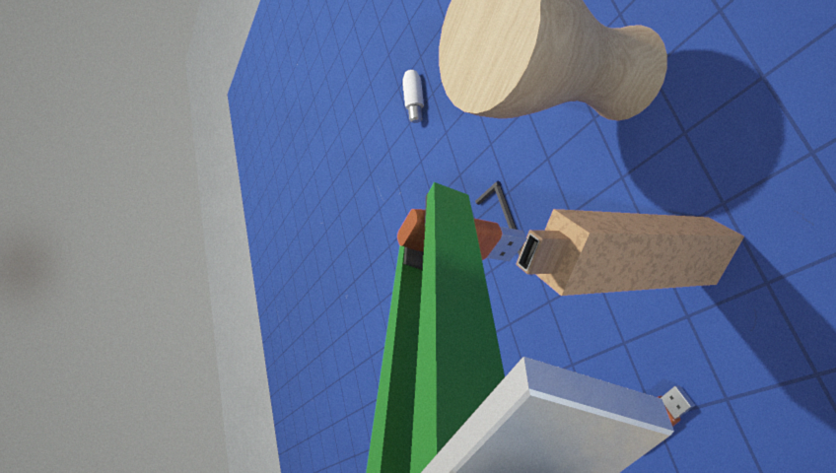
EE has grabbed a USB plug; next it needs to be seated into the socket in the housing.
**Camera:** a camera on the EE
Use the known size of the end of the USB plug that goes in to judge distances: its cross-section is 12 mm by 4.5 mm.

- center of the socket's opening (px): (528, 252)
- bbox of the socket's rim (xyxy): [518, 234, 538, 270]
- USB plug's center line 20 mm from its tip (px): (471, 238)
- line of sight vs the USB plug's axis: 50°
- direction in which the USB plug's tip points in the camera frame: [0.86, 0.14, 0.49]
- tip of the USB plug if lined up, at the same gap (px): (516, 252)
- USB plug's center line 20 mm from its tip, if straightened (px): (473, 246)
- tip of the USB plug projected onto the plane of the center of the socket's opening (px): (528, 246)
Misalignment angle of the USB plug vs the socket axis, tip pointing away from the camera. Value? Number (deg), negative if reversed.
-3
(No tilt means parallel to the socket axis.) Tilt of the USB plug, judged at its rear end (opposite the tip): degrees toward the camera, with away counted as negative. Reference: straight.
-3°
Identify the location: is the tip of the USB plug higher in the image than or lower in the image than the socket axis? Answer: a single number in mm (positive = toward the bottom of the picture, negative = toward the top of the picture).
-2.2
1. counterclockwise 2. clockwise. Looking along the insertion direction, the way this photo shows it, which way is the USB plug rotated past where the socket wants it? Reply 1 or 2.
2
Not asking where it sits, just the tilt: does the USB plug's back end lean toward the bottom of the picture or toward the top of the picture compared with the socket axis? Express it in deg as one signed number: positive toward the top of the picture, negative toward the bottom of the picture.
8
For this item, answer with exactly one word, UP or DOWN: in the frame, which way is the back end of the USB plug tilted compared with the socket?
UP
